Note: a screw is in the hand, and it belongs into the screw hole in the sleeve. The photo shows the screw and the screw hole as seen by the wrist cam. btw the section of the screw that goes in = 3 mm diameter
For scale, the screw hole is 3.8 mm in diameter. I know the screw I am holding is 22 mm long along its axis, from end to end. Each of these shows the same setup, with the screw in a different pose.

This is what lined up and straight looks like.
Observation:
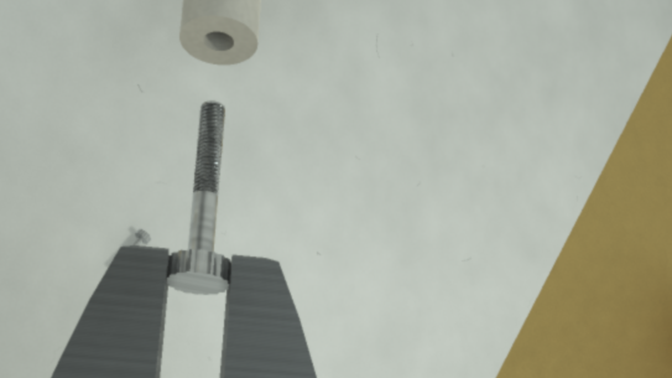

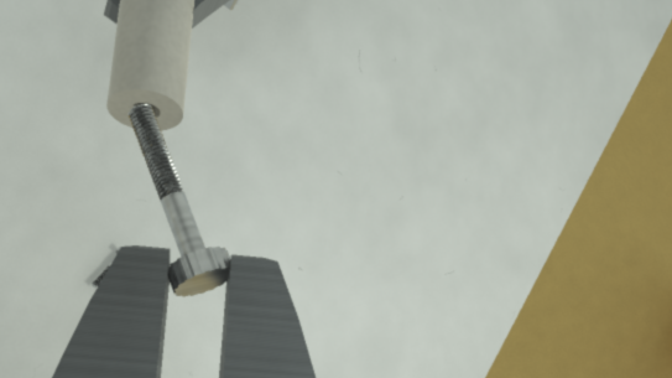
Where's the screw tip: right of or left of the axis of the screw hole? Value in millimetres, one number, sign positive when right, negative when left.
-0.6

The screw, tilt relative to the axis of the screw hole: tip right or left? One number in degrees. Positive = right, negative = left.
-24

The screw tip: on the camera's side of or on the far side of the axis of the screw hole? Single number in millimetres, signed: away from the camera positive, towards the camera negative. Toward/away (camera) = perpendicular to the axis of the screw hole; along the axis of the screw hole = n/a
-6.8

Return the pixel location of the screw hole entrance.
[145, 111]

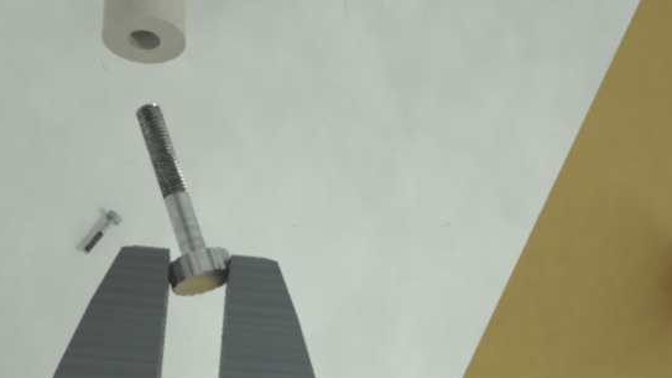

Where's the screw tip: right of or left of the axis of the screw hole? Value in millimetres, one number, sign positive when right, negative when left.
0.8

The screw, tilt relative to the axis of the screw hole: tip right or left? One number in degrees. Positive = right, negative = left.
-19

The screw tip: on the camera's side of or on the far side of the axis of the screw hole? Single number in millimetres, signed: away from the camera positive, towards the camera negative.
3.6

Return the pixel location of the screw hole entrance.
[144, 40]

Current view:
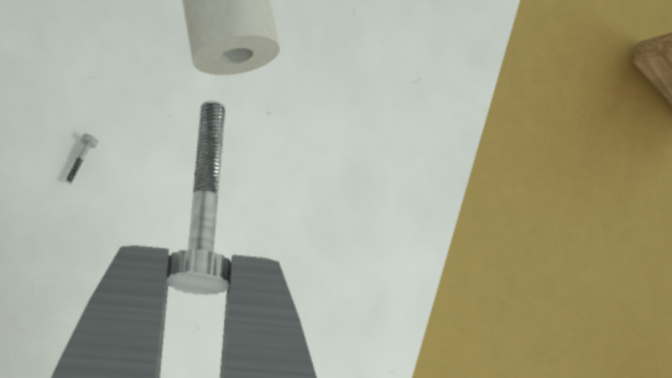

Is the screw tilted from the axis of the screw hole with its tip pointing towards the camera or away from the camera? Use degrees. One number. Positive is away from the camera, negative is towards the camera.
12

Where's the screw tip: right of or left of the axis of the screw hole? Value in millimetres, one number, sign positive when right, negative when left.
-3.5

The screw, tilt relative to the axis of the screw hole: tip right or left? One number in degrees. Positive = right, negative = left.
13

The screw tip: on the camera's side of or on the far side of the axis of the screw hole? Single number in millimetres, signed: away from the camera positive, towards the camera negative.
8.9

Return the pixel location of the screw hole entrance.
[236, 56]

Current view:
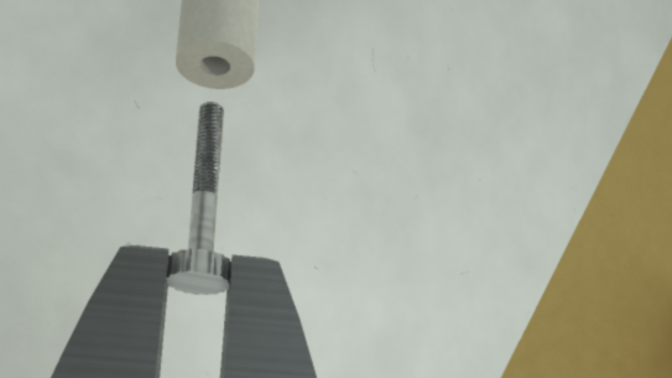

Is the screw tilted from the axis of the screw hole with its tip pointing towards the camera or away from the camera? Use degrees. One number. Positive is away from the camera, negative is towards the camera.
0

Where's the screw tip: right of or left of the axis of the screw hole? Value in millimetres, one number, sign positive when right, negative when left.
0.0

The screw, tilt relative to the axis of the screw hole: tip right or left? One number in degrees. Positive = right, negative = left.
0

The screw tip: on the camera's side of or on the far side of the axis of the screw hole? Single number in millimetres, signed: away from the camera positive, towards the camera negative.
0.0

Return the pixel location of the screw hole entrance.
[215, 65]

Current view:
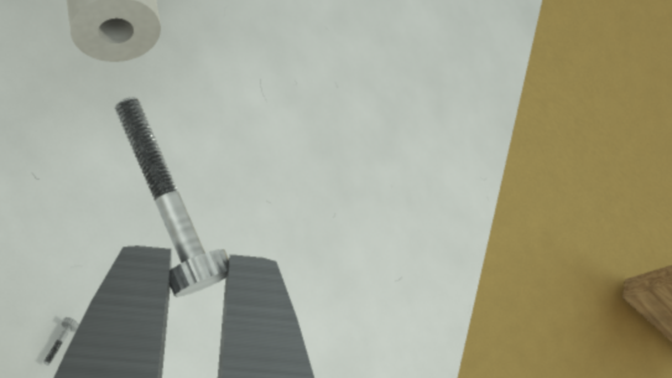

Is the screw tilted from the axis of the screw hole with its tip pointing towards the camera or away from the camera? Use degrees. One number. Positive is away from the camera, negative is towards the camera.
-16

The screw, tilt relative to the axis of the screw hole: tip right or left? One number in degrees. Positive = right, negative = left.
-15

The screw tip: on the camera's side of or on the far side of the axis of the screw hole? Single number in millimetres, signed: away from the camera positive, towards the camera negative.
6.9

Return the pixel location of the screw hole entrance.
[116, 31]

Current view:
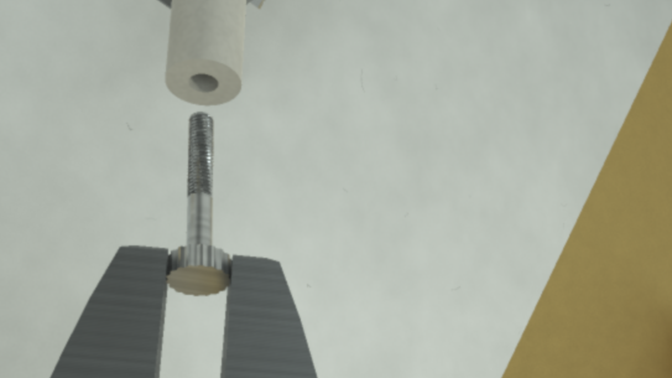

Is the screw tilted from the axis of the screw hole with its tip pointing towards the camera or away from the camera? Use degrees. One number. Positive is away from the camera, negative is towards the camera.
6

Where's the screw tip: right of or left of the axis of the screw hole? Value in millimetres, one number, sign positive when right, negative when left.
0.0

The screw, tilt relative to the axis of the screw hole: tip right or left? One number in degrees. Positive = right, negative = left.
-2

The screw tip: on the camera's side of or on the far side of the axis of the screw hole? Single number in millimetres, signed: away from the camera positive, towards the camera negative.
-1.0

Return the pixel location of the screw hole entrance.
[203, 83]

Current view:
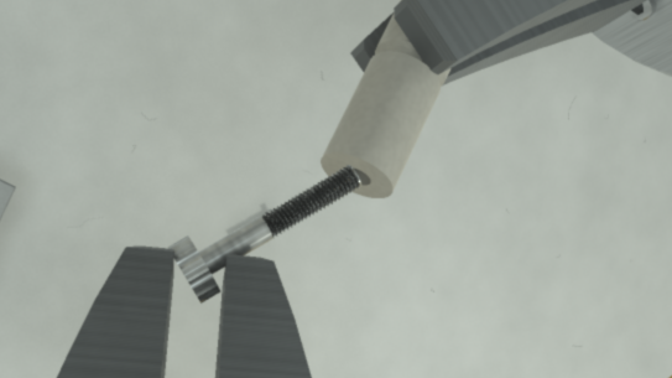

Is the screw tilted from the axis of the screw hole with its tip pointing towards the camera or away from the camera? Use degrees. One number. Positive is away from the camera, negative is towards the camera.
-9

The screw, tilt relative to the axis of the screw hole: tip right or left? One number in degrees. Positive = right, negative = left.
33

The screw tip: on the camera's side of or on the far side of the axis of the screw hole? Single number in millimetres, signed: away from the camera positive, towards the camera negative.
-6.2

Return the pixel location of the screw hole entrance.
[356, 176]
